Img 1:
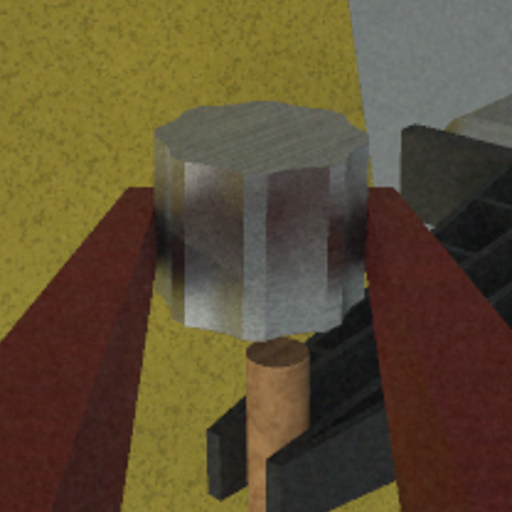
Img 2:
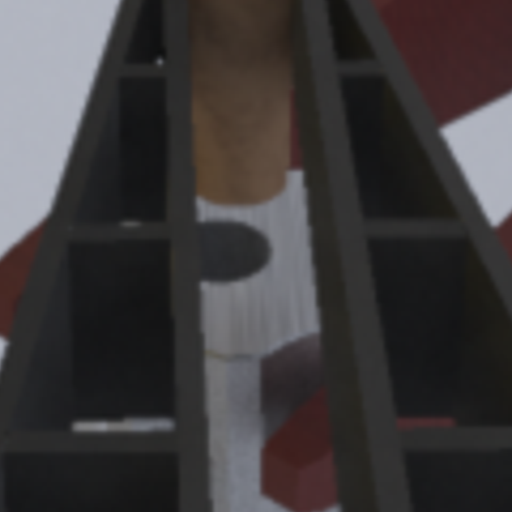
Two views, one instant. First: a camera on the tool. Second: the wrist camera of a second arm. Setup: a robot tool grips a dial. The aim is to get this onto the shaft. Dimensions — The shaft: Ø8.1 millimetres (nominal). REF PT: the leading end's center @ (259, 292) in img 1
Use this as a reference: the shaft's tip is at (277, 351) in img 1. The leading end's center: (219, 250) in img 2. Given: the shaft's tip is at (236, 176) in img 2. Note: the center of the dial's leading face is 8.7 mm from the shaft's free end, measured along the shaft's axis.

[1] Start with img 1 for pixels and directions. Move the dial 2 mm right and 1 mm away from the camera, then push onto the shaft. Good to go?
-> Yes. It's already straight, so go ahead.
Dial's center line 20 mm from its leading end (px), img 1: (261, 142)
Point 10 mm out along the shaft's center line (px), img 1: (276, 280)
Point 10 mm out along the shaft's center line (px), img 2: (234, 278)
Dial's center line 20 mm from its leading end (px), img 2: (223, 440)
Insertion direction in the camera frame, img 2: [-0.02, -0.87, -0.50]
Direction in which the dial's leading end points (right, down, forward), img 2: [-0.05, -0.87, -0.49]
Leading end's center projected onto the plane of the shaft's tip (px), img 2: (220, 161)
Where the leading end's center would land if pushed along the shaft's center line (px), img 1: (260, 354)

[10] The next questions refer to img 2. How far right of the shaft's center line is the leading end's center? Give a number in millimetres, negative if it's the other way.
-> -1
